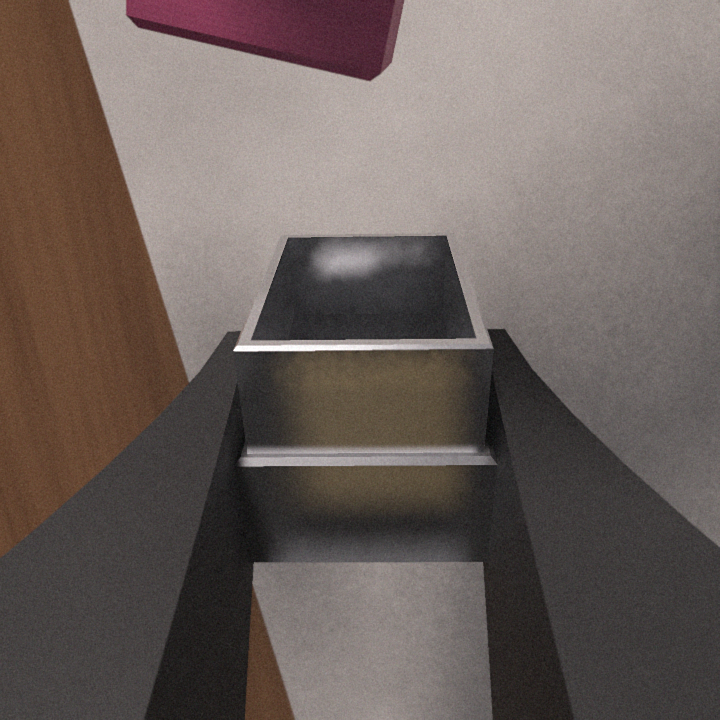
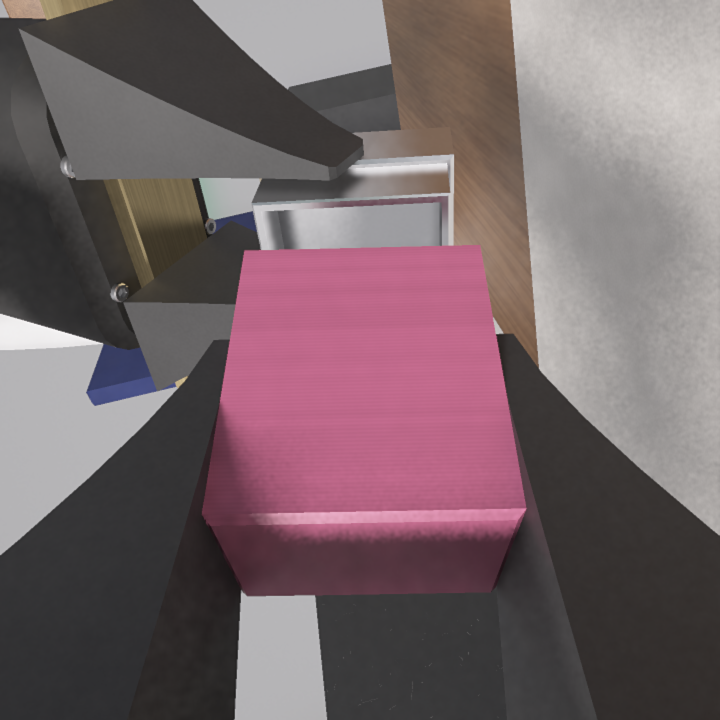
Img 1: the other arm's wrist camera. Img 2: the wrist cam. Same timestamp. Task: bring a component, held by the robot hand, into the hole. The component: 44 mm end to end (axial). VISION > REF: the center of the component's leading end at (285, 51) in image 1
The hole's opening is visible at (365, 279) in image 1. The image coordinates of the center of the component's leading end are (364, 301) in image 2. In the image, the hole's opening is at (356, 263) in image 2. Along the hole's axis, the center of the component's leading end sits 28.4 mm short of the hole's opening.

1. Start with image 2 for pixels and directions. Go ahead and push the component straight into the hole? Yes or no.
No. Swing the component's rear end 4.6 degrees to the left and 12.1 degrees toward the viewer, pivoting on its leading end. Roll it 3.4 degrees anticlockwise, as seen from its rear end. Move the component 2.3 mm to the left and 10.0 mm away from the viewer. Then slide it straight in.
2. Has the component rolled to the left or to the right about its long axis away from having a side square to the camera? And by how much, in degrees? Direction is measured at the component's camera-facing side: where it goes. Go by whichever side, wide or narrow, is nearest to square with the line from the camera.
left, 1.3 degrees
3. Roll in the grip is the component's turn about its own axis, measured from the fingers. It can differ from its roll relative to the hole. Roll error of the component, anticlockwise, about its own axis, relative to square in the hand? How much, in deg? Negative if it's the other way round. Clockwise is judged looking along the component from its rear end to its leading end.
0.0
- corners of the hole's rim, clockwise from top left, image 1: (288, 237), (446, 235), (476, 338), (250, 340)
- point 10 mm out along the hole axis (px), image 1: (364, 208)
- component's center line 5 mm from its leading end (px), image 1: (291, 6)
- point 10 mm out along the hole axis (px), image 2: (352, 289)
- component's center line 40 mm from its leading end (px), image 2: (366, 528)
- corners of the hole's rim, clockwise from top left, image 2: (260, 211), (441, 202), (442, 311), (281, 316)
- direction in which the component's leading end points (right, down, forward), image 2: [-0.01, -0.78, 0.62]
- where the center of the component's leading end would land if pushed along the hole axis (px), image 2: (372, 222)
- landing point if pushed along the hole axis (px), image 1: (300, 268)
